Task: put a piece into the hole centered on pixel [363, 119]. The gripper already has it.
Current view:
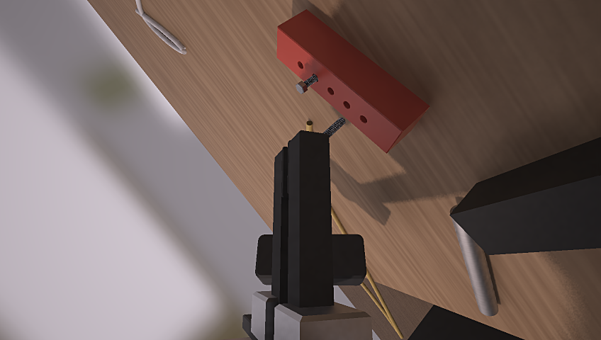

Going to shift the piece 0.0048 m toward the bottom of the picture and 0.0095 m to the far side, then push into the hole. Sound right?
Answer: No. Tilt the piece's tail end 3° toward the top of the picture and 5° to the far side, pivoting on its tip. Then make that move, and slide it straight in.
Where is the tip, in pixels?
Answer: [342, 120]
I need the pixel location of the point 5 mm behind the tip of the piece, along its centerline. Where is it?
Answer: [334, 127]
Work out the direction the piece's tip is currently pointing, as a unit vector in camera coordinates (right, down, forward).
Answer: [0.67, -0.61, 0.43]
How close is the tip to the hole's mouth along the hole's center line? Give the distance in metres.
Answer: 0.0138 m
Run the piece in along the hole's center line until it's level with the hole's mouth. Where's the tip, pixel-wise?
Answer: [366, 100]
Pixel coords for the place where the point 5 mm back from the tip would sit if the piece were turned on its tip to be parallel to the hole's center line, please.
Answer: [333, 127]
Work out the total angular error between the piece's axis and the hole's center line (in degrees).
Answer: 6°
